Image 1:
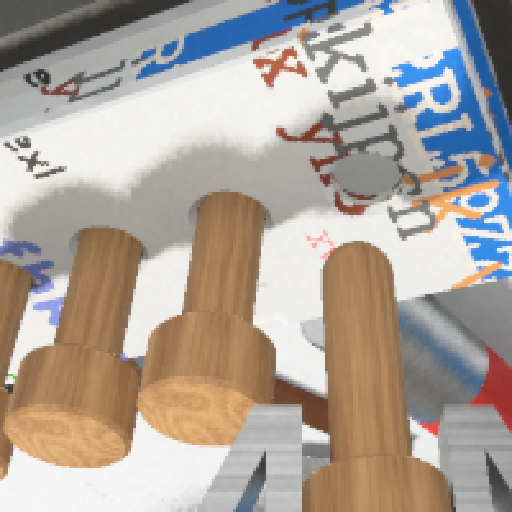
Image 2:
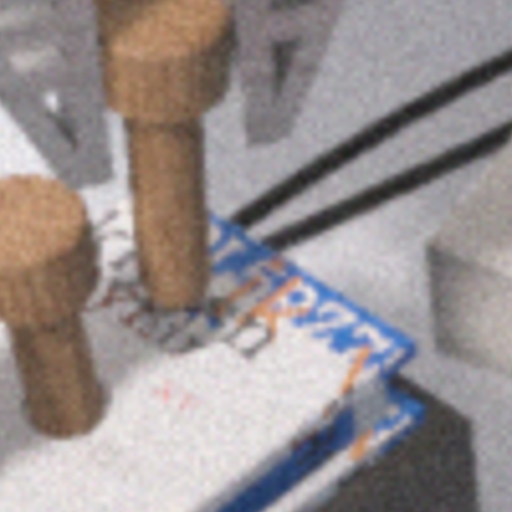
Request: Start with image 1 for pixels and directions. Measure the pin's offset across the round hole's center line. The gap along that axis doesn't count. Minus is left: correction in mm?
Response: 1.0 mm

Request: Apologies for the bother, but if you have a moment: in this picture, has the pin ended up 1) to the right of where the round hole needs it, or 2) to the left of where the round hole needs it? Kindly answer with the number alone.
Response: 2

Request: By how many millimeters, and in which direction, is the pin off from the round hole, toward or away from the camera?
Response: 3.1 mm away from the camera

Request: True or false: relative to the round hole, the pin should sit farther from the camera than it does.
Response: False

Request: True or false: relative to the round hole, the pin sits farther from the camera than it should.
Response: True

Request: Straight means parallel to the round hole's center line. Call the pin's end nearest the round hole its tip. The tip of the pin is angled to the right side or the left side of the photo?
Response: It is angled to the left side.
